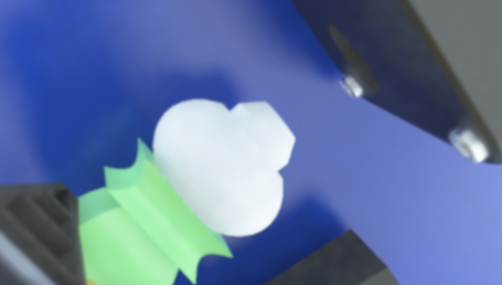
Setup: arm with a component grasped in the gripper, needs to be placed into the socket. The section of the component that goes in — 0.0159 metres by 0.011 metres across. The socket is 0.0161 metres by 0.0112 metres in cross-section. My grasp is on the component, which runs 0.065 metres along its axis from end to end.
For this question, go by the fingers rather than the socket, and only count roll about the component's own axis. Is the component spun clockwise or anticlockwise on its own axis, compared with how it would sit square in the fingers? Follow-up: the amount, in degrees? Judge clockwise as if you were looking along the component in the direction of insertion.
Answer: 0°

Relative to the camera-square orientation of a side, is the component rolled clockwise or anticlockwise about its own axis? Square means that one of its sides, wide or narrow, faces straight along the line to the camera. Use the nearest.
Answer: Clockwise

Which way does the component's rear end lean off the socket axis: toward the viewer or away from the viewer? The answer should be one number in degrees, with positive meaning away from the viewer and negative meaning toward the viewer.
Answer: -1

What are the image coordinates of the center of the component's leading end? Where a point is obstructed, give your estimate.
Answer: (280, 120)

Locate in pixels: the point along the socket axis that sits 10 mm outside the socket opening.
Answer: (307, 95)

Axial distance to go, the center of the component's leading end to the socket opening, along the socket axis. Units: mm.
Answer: 16.5 mm

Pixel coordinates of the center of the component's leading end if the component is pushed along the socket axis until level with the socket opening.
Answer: (353, 62)
